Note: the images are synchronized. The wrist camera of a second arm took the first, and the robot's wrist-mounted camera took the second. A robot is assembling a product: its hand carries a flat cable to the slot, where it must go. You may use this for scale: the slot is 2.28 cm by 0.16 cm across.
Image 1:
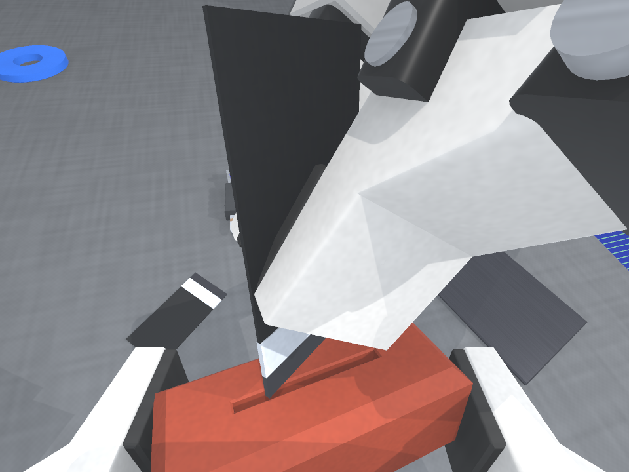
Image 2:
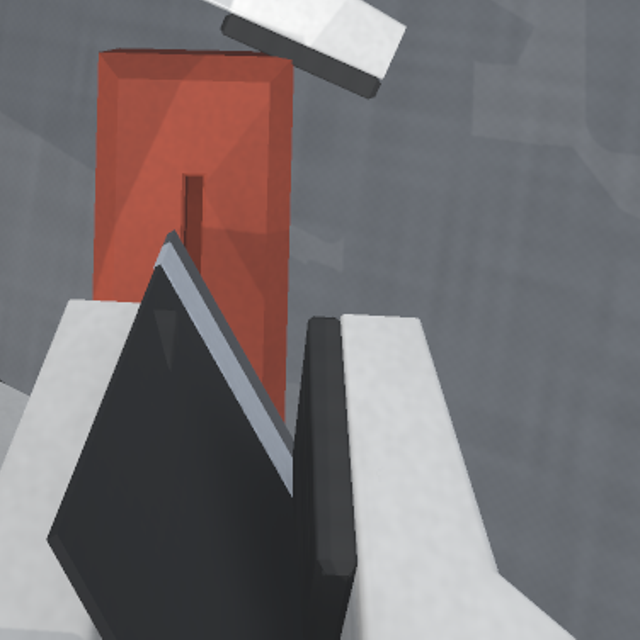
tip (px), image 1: (316, 345)
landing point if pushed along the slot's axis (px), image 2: (232, 332)
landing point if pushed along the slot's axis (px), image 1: (316, 353)
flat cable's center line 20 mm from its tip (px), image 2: (224, 461)
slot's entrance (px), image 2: (191, 302)
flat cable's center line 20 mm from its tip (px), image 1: (311, 233)
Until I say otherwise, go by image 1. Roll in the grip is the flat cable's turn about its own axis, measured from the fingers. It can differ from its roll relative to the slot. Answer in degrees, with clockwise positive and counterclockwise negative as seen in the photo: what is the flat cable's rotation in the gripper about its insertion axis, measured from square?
-32°
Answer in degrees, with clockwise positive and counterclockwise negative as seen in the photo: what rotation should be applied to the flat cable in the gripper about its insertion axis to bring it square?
+32°
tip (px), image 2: (232, 340)
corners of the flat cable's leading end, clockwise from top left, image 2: (168, 235), (175, 231), (296, 445), (289, 449)
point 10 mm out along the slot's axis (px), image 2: (183, 345)
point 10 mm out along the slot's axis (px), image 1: (306, 326)
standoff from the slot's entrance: 1.7 mm
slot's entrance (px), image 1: (310, 377)
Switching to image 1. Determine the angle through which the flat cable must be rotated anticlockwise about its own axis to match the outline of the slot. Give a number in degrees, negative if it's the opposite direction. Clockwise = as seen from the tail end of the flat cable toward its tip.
-31
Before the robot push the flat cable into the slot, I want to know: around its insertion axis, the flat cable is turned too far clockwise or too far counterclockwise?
Too far counterclockwise
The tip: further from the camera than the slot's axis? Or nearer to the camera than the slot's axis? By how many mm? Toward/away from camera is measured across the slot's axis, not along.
4.5 mm further
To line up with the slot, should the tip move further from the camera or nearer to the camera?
nearer
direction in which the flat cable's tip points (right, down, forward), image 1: [0.03, 0.88, 0.47]
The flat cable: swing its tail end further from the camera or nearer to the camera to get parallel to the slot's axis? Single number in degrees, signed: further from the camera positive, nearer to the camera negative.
1
